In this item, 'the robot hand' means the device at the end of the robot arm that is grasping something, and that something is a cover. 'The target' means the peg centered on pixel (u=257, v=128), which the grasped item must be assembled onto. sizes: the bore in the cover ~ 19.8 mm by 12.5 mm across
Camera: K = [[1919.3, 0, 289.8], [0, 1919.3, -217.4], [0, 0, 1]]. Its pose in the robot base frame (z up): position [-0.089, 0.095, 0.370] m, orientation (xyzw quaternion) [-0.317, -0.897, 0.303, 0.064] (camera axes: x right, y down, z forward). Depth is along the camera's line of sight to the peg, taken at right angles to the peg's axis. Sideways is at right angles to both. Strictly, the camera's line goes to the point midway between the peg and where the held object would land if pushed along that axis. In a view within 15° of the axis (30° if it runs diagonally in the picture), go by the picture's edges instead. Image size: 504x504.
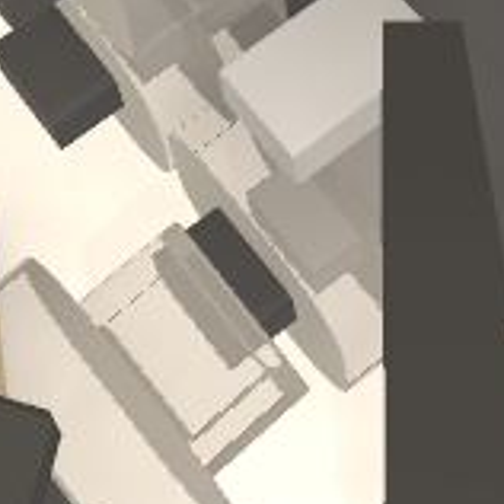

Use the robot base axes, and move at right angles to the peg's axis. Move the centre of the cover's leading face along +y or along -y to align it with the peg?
-y
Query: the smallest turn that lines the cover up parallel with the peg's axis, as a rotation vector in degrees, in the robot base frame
[0, 1, -4]
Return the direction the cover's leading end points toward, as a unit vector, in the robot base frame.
[-1.00, -0.07, -0.01]
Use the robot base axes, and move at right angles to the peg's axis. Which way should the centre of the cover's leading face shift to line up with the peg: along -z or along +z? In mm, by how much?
+z, 5 mm
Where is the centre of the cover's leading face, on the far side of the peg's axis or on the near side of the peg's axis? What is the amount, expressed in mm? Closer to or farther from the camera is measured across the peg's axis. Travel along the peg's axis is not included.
Unclear from this view: probably between 8 mm to the near side and 3 mm to the far side. A closer look or another angle would help.
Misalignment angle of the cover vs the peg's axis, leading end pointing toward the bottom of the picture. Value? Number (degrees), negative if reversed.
-3
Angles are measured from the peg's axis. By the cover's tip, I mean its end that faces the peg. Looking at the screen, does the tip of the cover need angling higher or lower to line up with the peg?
Lower
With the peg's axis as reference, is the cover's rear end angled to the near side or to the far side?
near side
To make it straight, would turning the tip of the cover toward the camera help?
Yes
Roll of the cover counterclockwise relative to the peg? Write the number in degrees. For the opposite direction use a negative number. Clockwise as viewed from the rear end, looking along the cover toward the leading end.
-22
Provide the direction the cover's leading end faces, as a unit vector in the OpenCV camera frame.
[0.75, -0.56, 0.35]
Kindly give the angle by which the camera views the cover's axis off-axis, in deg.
80 deg
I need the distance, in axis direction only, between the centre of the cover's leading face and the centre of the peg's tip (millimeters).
18 mm
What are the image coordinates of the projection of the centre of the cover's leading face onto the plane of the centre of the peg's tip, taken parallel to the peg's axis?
(334, 231)
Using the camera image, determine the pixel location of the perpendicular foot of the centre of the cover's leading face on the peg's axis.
(154, 203)
